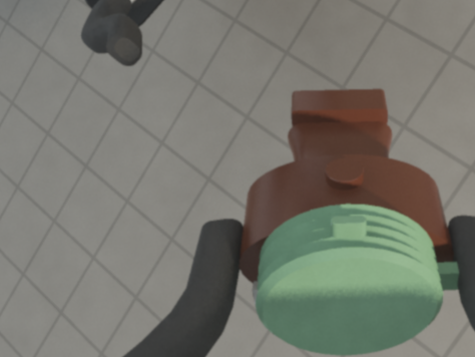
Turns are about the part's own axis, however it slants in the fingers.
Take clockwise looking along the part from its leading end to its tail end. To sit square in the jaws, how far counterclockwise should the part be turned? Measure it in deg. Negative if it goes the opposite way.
0
